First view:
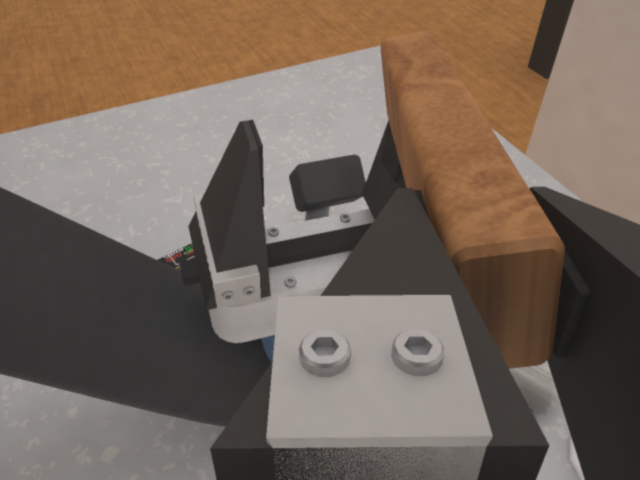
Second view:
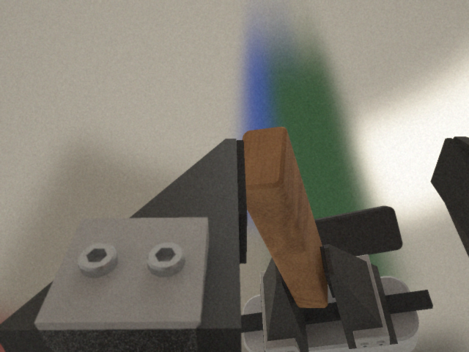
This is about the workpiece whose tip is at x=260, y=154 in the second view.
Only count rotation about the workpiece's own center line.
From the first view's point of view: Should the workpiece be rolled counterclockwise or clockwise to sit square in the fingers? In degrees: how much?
9 degrees clockwise

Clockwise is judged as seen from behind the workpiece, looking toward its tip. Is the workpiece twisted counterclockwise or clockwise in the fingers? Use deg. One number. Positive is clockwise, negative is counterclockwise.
-9
